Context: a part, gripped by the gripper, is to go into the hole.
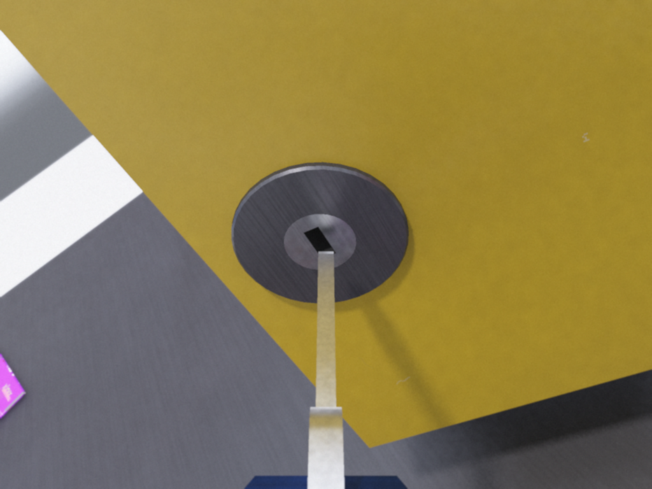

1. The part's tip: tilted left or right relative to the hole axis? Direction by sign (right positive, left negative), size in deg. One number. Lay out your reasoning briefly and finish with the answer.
Tip at (325, 255)
30 mm back along its center line: (325, 416)
If it were straight, that would be at (325, 416)
The difference has a component of 0.0 px right
At about 8.19 px/mm, that's 0.0 / 8.19 = 0.0 mm
Its rear end leans asin(0.0 / 30) = 0° that way
Answer: 0
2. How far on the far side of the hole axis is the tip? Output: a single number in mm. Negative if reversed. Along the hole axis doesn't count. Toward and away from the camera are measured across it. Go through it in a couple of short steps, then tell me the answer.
Tip at (325, 255), hole at (320, 242)
Gap along the axis ≈ 3.6 mm
Pushed straight in, it lands at (325, 241)
Its miss has a component of 1.2 px toward the camera
Scale that way ≈ 4.62 px/mm
Offset = 1.2 / 4.62 = 0.3 mm
Answer: -0.3
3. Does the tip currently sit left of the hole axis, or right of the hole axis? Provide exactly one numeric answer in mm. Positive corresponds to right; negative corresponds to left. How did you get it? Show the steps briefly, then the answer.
Tip at (325, 255), hole at (320, 242)
Gap along the axis ≈ 3.6 mm
Pushed straight in, it lands at (325, 241)
Its miss has a component of 5.9 px right
Scale that way ≈ 5.99 px/mm
Offset = 5.9 / 5.99 = 1.0 mm
Answer: 1.0
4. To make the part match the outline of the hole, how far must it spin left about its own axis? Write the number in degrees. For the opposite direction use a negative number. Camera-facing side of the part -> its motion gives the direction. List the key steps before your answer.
Across its tip, its midline runs from (318, 255) to (333, 255)
Matched to the hole, that would run from (319, 258) to (332, 253)
So it's rolled about 28° right
Answer: 28
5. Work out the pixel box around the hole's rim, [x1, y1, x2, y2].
[303, 226, 336, 258]
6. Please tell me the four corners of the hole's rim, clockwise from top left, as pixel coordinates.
(303, 232), (318, 226), (336, 252), (321, 258)
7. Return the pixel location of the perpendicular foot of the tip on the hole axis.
(319, 256)
